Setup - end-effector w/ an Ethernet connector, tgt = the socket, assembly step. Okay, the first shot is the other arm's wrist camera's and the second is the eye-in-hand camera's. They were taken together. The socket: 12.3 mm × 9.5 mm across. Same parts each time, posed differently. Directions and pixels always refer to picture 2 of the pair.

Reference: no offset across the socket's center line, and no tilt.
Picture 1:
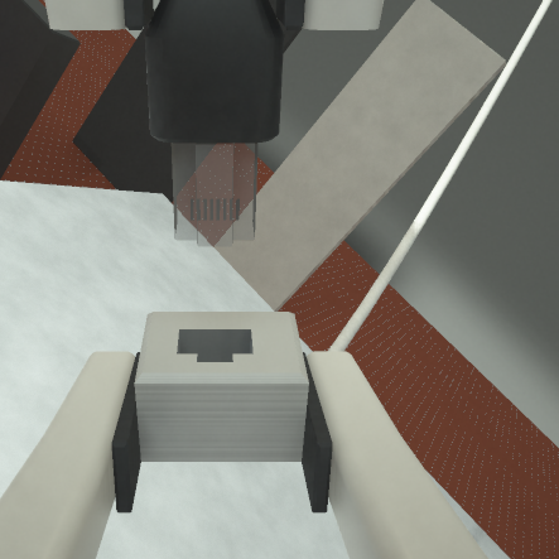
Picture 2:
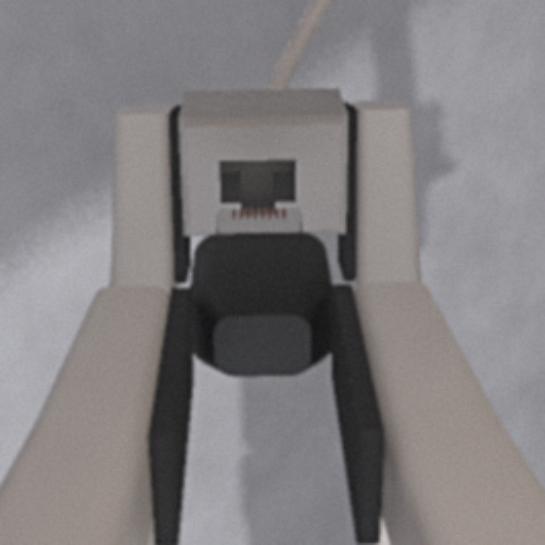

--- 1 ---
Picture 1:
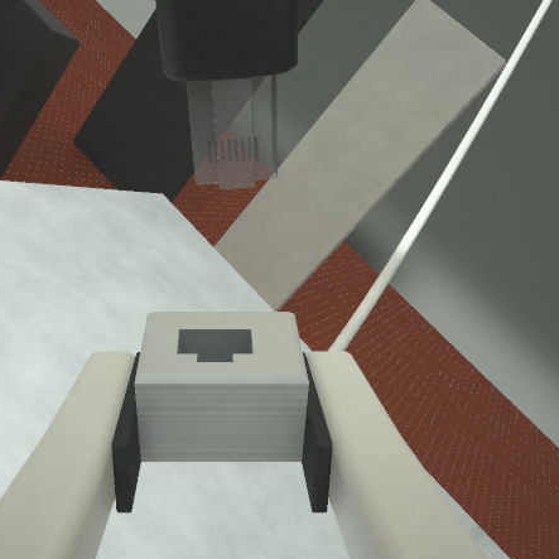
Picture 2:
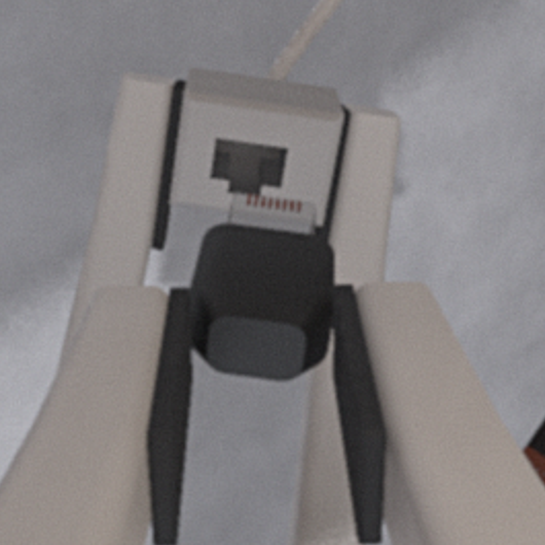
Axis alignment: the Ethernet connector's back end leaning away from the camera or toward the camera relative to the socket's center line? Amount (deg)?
Away, 3.8 deg
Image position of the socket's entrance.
(248, 163)
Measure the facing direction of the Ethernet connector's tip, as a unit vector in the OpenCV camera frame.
[0.09, -0.44, 0.89]
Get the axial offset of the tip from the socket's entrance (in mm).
28.1 mm

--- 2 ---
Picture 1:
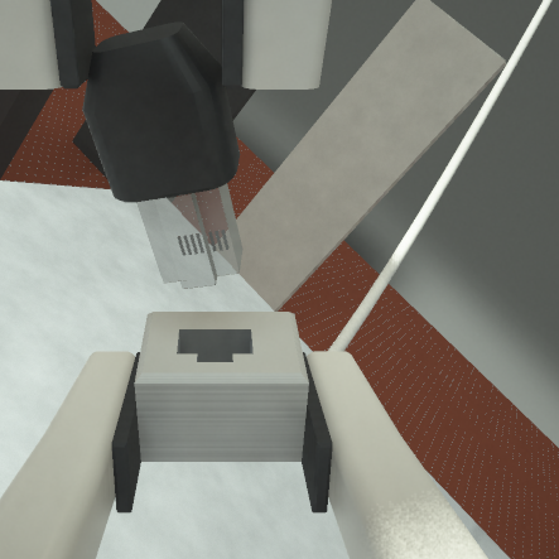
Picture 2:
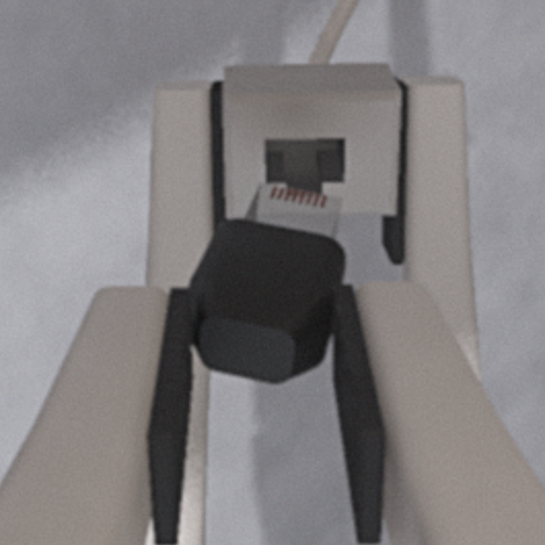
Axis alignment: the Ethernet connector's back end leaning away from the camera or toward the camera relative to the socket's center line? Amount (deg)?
Away, 3.7 deg
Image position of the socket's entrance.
(304, 161)
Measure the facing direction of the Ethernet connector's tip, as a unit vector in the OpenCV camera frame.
[0.23, -0.48, 0.85]
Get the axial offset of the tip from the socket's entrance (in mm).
14.7 mm

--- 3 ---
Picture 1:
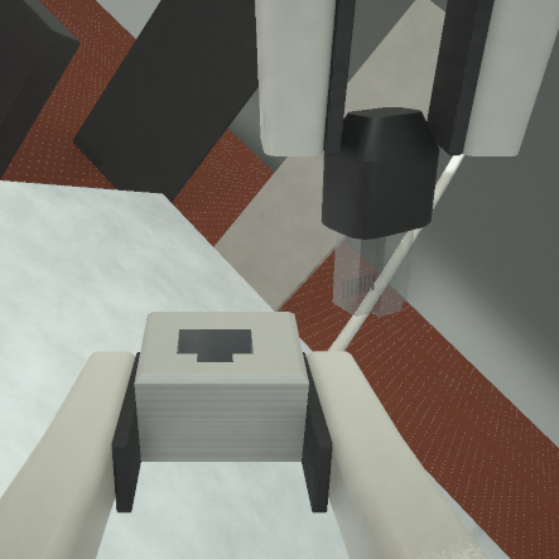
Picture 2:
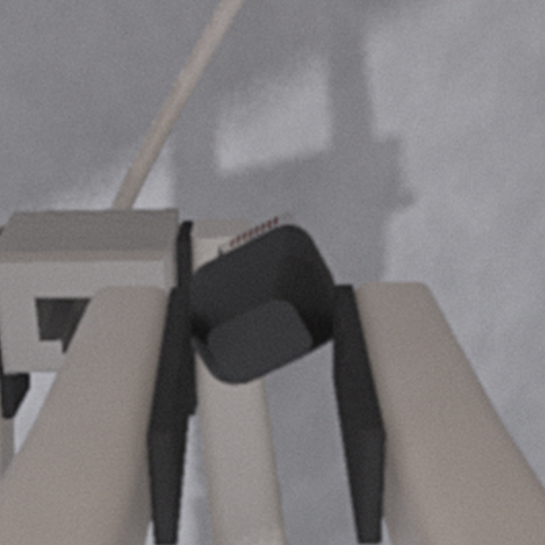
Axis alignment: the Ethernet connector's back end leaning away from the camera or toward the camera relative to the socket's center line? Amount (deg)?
Toward, 4.8 deg
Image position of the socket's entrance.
(77, 318)
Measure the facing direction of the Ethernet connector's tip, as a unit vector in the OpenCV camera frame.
[0.05, -0.29, 0.95]
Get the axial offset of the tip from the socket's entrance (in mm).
0.5 mm

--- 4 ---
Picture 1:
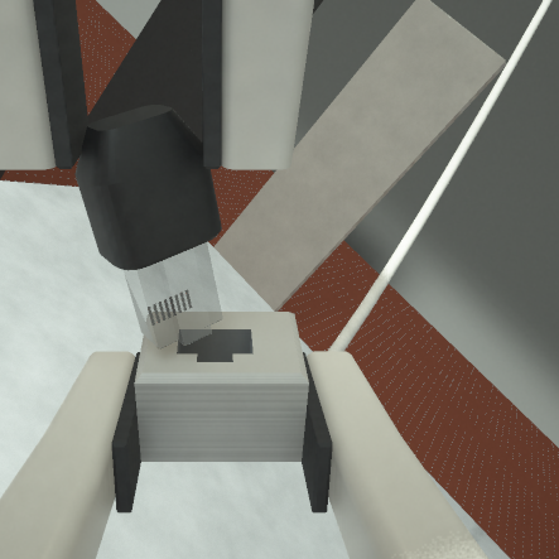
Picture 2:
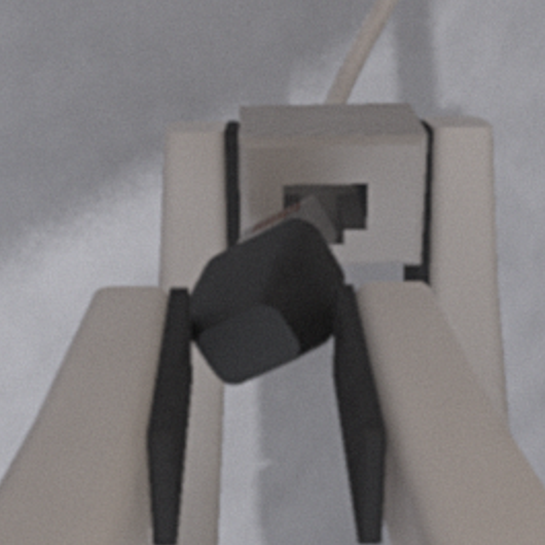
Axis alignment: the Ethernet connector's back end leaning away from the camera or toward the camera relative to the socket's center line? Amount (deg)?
Toward, 1.8 deg
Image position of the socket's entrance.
(325, 207)
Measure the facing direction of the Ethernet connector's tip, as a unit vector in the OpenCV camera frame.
[0.19, -0.37, 0.91]
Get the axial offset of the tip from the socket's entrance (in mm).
4.0 mm
